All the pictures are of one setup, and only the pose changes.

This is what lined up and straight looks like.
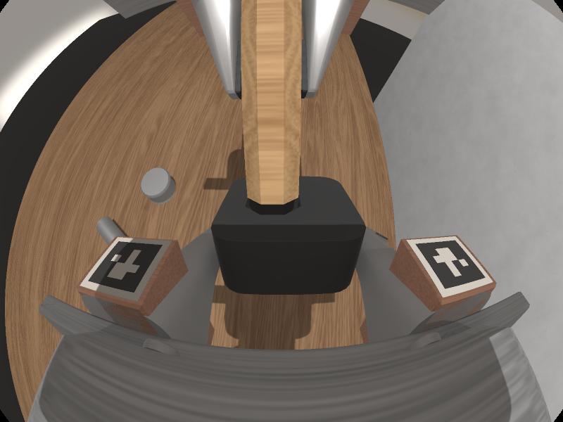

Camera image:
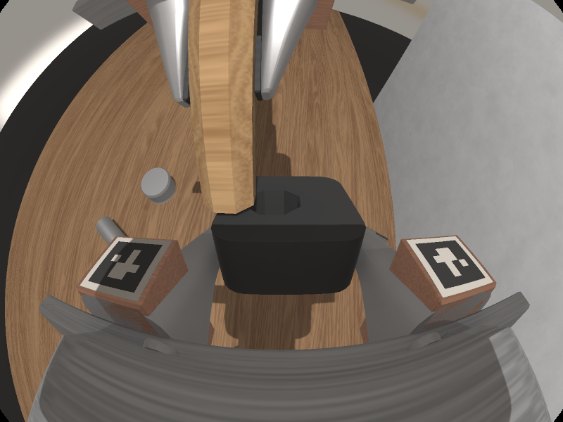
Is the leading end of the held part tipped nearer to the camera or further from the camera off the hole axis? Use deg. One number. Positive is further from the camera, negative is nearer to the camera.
6

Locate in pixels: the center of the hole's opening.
(273, 201)

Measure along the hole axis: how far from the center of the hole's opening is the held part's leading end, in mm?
2.3 mm

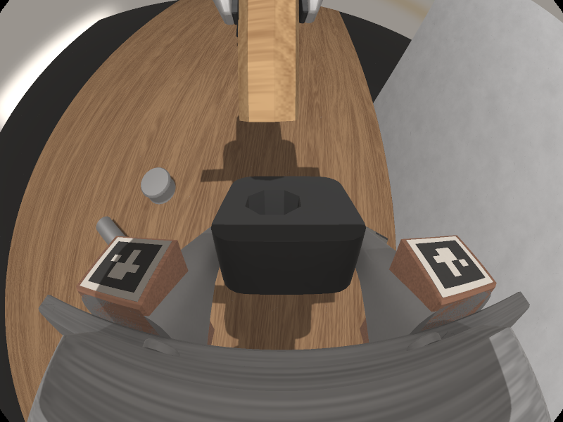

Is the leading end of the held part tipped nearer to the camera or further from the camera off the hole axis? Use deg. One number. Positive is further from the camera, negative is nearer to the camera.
0

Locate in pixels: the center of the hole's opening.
(273, 201)

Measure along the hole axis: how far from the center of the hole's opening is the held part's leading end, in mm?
22.7 mm

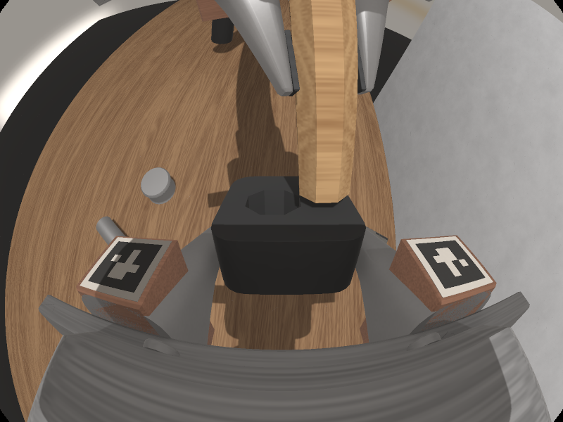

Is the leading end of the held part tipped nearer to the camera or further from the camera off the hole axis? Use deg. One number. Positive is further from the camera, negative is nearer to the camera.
8

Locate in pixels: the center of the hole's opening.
(273, 201)

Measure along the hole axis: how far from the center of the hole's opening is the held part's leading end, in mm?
3.9 mm

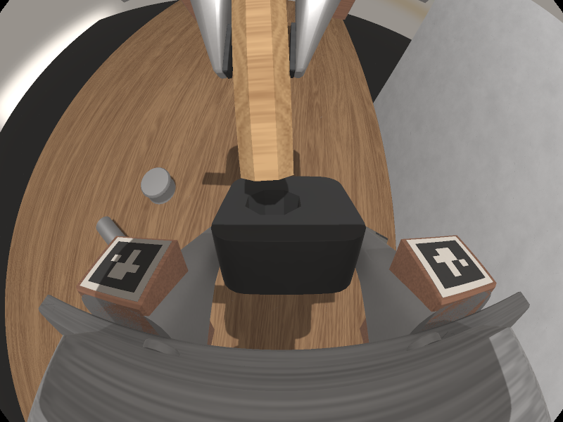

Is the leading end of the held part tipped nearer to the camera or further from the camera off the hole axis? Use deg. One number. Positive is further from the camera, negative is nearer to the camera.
-6

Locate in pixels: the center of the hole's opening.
(273, 201)

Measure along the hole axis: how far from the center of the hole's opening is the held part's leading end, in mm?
8.1 mm

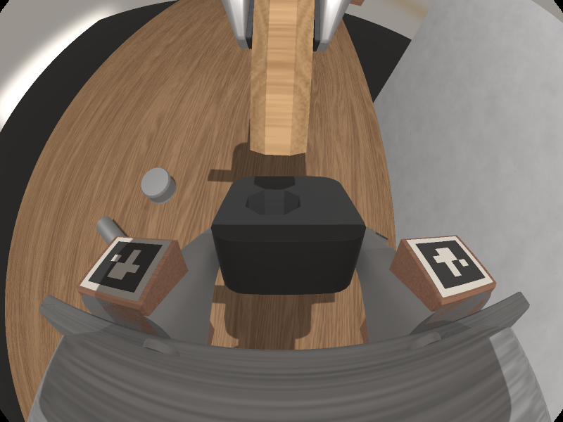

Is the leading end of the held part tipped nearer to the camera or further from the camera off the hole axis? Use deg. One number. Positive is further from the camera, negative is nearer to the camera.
0

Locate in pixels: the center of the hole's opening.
(273, 201)

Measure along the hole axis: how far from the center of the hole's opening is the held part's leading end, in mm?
15.2 mm

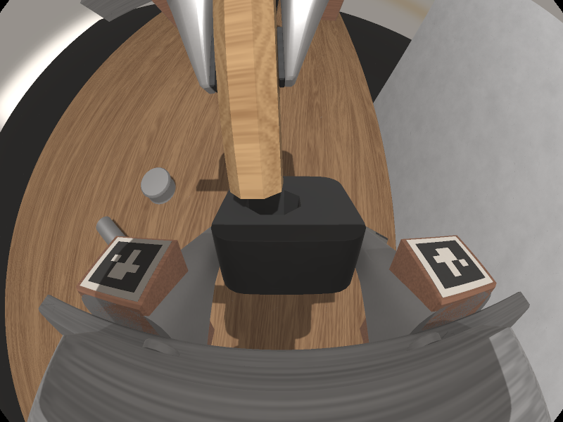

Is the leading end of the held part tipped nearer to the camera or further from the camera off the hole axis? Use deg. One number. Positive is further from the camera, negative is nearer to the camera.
1

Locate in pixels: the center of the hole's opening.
(273, 201)

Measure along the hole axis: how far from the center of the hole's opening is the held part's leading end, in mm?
4.8 mm

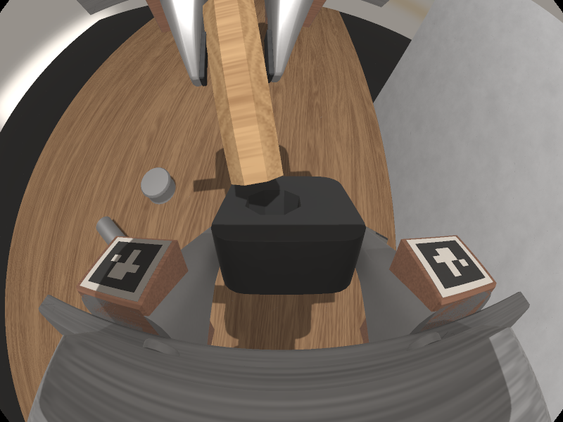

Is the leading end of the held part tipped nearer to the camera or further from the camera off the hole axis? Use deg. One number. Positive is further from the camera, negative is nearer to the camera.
-8

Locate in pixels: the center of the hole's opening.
(273, 201)

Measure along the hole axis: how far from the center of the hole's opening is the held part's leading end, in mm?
7.3 mm
